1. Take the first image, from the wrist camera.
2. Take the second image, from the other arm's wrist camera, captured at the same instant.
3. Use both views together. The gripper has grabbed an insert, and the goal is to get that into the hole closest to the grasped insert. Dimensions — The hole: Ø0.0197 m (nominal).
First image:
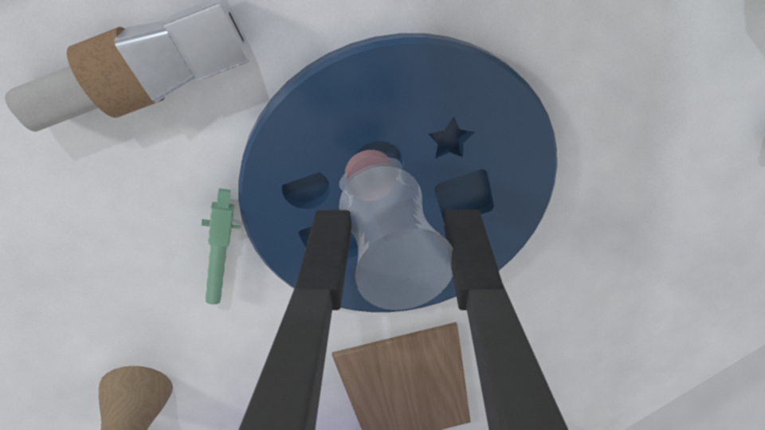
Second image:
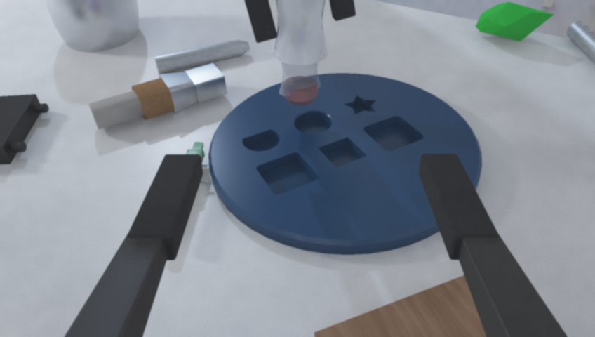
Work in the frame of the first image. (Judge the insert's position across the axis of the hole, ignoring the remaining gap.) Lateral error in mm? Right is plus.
-4.2 mm

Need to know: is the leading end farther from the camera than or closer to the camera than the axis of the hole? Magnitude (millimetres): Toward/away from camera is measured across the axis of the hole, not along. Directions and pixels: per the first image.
6.5 mm closer

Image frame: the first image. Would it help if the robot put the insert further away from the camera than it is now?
Yes

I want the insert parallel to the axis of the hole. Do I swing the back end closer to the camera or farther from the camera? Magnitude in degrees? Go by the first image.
2° farther

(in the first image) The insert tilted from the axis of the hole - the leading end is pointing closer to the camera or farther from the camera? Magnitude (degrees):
2° farther

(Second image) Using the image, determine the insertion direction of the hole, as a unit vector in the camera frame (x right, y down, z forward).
[0.03, 0.77, 0.64]

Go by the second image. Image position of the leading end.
(300, 99)

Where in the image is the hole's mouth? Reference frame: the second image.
(313, 121)

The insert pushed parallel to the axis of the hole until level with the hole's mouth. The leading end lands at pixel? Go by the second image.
(300, 117)

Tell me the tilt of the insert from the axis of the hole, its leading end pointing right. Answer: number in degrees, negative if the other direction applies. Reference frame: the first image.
-3

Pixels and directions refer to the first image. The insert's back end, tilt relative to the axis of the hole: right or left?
right

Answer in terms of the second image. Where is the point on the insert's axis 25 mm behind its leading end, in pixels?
(300, 55)

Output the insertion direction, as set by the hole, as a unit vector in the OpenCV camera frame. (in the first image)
[-0.16, -0.58, 0.80]

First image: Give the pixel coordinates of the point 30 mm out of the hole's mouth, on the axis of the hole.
(390, 207)

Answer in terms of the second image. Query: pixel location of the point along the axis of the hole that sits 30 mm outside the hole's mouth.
(311, 71)

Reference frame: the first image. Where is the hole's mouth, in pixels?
(378, 164)

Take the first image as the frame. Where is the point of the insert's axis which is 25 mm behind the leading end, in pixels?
(380, 202)

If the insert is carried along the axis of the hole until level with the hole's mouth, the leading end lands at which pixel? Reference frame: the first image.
(364, 153)

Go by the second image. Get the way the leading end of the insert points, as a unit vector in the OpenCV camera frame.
[-0.01, 0.80, 0.59]

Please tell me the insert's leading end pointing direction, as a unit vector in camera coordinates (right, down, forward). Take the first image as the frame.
[-0.21, -0.53, 0.82]

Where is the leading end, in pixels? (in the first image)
(367, 167)

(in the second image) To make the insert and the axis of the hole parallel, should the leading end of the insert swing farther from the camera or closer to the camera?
farther

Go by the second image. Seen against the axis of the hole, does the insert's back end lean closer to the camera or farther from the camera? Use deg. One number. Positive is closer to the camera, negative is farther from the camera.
-3
